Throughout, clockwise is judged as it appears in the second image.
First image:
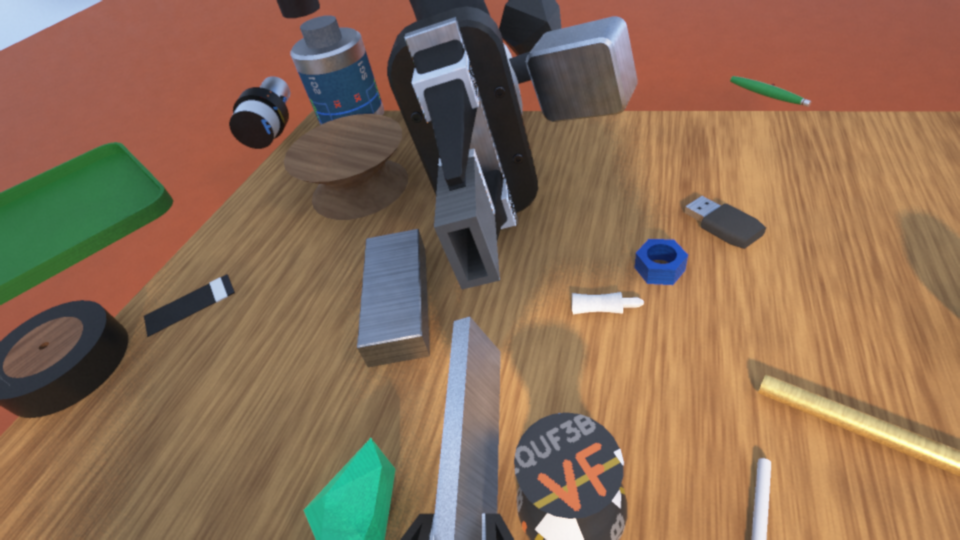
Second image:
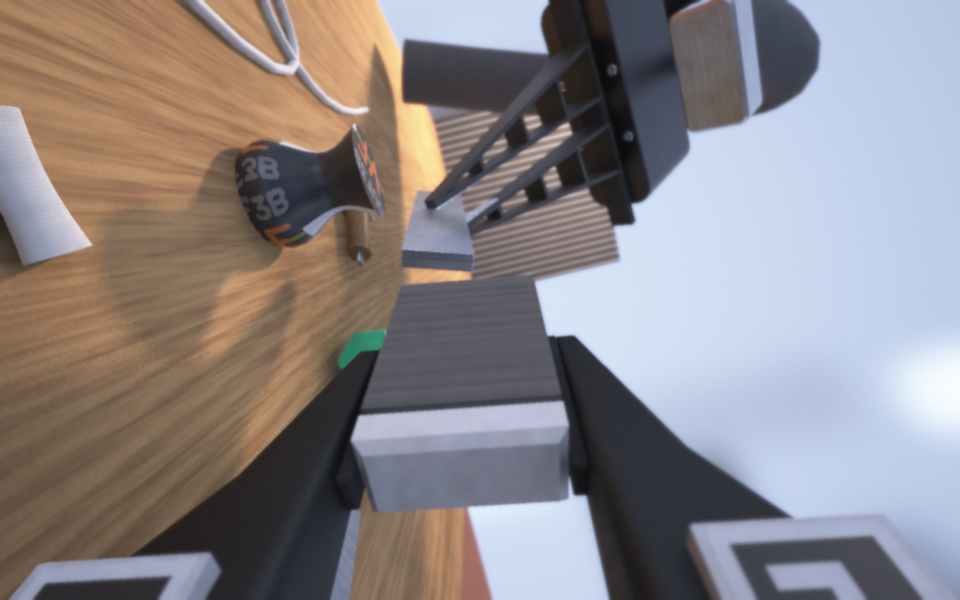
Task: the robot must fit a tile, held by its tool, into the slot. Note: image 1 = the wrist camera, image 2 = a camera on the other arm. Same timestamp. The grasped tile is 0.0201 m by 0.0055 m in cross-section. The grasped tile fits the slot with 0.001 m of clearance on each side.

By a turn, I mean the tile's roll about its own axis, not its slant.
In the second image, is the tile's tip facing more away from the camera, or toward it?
toward

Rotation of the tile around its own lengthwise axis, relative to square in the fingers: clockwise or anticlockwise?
clockwise
